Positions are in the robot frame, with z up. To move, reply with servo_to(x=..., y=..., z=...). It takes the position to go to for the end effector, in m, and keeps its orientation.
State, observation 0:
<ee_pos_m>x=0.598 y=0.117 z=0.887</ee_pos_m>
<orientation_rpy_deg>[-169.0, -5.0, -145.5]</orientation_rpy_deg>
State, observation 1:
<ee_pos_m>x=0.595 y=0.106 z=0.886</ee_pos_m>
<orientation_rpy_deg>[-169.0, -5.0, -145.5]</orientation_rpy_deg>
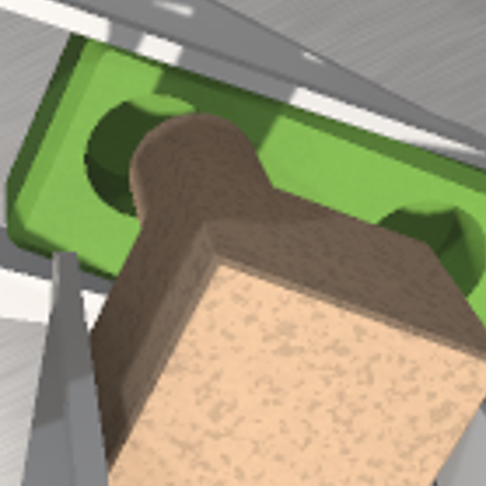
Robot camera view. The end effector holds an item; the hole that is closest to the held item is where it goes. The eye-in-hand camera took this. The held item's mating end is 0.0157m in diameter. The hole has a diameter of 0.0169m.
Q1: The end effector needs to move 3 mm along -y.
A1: servo_to(x=0.595, y=0.103, z=0.886)

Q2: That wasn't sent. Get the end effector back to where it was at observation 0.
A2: servo_to(x=0.598, y=0.117, z=0.887)
